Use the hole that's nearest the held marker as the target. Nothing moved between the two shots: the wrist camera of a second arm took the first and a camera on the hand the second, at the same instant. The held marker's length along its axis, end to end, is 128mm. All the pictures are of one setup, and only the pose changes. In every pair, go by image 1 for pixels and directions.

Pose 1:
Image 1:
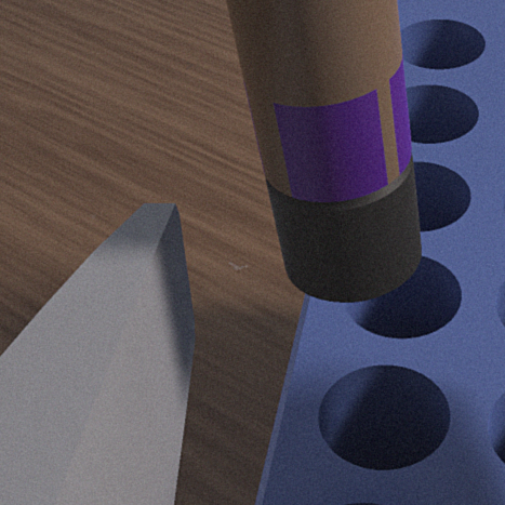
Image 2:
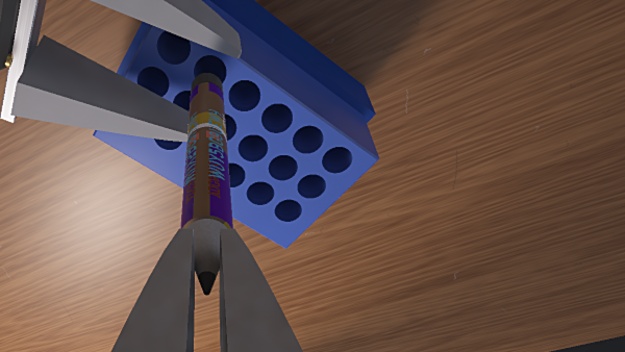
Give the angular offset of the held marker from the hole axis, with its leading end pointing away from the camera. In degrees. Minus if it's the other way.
-2.9
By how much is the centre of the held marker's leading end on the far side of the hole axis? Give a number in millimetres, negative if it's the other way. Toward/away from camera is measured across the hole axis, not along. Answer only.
-1
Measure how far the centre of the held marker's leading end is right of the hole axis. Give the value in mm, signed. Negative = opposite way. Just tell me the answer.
-2
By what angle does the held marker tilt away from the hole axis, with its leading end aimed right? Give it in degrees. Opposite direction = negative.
4.5
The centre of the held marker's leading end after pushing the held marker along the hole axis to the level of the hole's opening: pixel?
[362, 420]

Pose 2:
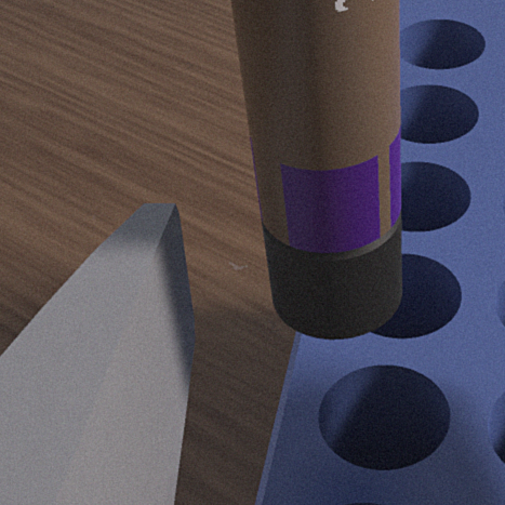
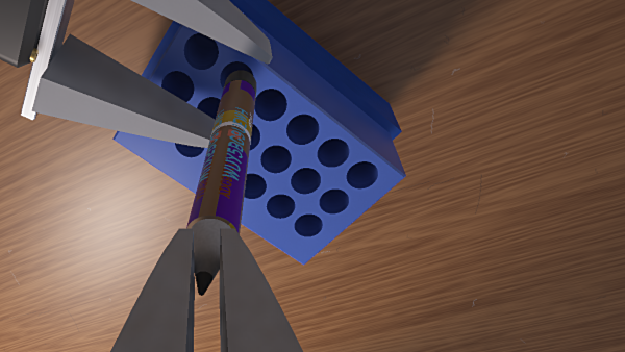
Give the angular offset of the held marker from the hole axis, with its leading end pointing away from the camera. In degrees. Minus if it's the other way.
0.0
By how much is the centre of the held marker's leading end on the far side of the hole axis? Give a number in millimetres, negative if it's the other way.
1
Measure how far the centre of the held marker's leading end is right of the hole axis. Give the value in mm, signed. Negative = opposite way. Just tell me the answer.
-4
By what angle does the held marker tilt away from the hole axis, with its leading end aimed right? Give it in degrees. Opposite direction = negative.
0.0
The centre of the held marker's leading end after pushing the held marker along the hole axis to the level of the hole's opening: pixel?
[345, 408]
